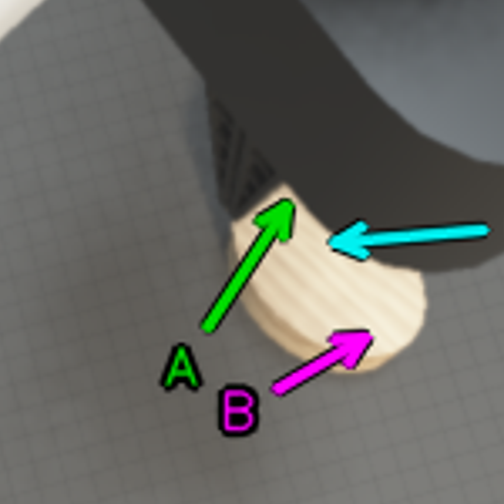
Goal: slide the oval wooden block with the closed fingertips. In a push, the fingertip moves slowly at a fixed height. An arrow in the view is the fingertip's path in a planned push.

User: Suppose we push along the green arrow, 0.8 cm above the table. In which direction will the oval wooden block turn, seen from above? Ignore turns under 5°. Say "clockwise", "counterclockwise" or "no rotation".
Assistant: clockwise
